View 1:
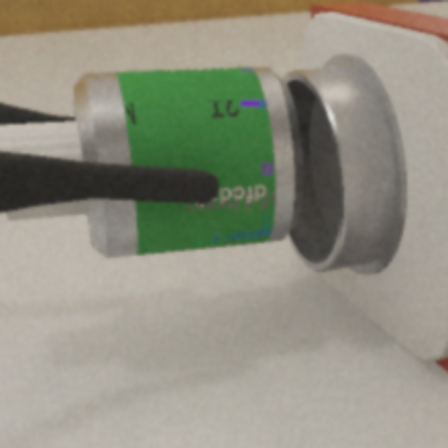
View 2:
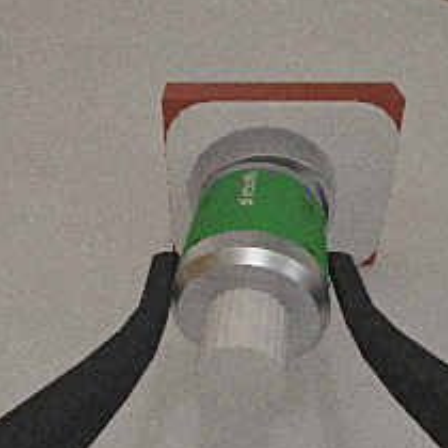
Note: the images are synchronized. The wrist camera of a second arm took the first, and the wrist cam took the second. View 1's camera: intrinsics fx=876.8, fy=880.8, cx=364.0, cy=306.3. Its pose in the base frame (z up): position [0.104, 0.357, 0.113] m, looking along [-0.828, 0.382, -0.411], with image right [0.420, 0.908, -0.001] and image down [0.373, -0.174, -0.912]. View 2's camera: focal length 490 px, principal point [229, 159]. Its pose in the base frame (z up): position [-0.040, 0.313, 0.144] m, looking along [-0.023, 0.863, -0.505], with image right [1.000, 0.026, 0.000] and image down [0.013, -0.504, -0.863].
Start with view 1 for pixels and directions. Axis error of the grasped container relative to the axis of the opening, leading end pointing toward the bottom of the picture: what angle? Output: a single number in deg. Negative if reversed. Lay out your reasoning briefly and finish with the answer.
Leading end at [283, 154]
20 mm back along its center line: [164, 162]
If it were straight, that would be at [168, 168]
The difference has a component of 6.5 px toward the top of the picture
At about 6.28 px/mm, that's 6.5 / 6.28 = 1.0 mm
Its rear end leans asin(1.0 / 20) = 3° that way, so its leading end points toward the bottom of the picture
=> 3

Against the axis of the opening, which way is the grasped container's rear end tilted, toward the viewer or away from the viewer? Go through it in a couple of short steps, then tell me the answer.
If it were straight, the grasped container would be seen about 70° from end-on
It's seen about 76° from end-on
Its rear end leans 76 - 70 = 6° away from the viewer, so its leading end points toward the viewer
=> Away

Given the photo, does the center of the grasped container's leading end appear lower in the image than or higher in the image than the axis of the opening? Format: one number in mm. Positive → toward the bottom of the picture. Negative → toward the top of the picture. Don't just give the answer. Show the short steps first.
Leading end at [283, 154], opening at [302, 173]
Gap along the axis ≈ 3.0 mm
Pushed straight in, it lands at [299, 152]
Its miss has a component of 21.3 px toward the top of the picture
Scale that way ≈ 5.9 px/mm
Offset = 21.3 / 5.9 = 3.6 mm
=> -3.6
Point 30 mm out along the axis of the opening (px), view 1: [128, 196]
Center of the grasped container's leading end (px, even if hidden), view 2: [260, 211]
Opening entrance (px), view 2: [263, 215]
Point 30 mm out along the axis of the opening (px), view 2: [273, 310]
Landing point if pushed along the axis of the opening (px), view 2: [259, 204]

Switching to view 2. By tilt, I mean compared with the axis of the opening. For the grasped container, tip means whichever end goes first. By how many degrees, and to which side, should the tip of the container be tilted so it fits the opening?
7° to the left

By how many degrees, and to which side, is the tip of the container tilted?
7° to the right
